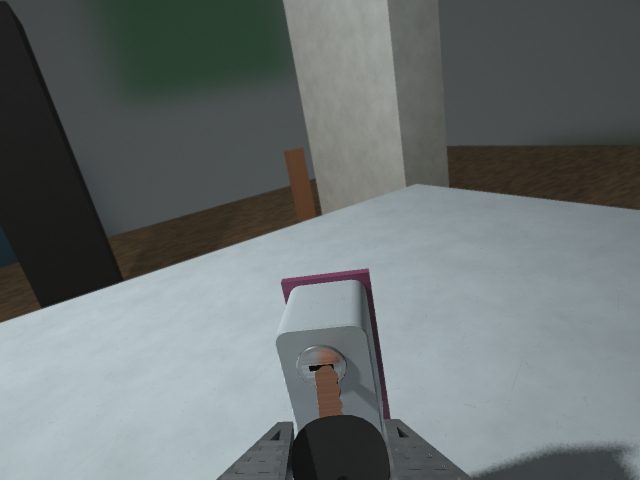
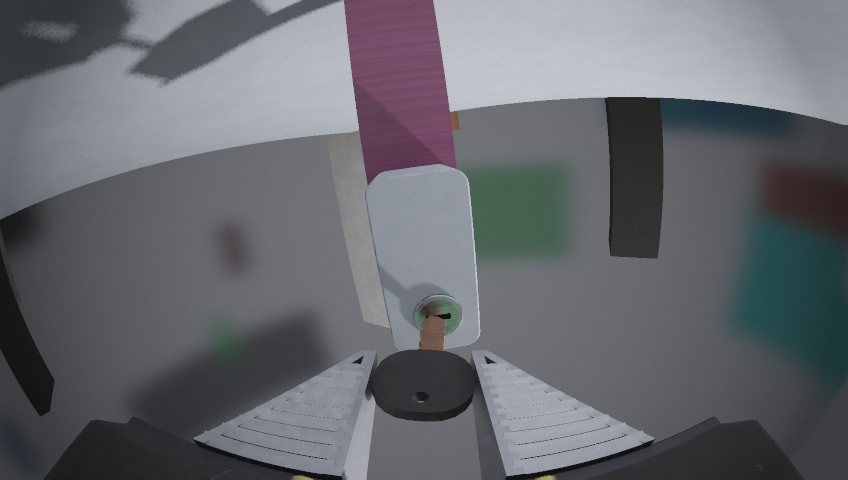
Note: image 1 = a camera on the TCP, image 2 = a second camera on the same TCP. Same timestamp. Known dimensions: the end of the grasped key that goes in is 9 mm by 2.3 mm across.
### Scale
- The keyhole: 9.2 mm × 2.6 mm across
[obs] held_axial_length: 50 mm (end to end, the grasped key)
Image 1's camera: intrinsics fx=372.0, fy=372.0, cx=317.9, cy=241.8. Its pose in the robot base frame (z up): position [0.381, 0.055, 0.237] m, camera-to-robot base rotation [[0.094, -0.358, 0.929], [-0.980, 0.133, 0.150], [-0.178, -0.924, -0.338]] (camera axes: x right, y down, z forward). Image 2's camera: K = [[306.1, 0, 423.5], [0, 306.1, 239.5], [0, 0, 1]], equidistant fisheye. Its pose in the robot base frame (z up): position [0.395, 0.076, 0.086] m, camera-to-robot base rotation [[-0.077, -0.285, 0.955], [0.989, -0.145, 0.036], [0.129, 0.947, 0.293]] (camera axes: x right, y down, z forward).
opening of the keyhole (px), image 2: (438, 317)
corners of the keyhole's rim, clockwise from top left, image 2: (425, 316), (450, 312), (451, 318), (426, 322)
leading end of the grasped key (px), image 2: (433, 318)
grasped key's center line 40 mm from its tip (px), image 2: (422, 390)
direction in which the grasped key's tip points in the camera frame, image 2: [0.10, -0.24, 0.97]
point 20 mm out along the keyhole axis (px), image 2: (446, 349)
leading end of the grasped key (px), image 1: (326, 368)
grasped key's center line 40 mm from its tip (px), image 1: (341, 471)
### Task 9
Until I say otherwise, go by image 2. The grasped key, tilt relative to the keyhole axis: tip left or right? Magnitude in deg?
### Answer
right, 9°
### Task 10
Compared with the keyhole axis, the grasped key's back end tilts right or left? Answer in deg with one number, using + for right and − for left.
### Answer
-9
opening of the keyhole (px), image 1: (321, 367)
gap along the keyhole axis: 0.4 mm
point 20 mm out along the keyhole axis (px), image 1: (316, 409)
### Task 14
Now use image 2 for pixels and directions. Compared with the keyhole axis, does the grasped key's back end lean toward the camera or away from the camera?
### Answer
toward
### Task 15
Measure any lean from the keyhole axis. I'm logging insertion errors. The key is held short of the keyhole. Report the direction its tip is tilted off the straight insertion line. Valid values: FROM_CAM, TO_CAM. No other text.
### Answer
FROM_CAM
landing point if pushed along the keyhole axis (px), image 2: (433, 318)
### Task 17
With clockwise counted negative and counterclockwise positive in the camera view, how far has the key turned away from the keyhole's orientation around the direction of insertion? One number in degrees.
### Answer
-7°
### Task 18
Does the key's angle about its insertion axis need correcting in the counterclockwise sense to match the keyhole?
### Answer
Yes.
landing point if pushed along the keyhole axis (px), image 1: (326, 367)
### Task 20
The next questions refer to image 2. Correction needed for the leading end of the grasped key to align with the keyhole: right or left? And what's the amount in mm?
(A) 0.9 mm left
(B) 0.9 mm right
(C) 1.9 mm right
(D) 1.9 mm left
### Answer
C
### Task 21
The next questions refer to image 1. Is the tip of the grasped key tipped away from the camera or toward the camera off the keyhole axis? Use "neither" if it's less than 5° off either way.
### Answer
neither
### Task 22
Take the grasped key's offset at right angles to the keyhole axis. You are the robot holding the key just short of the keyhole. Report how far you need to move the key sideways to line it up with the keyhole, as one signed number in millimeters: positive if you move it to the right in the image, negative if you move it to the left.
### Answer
-1.9 mm
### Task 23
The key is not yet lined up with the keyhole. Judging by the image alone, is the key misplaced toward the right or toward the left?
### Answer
Toward the right
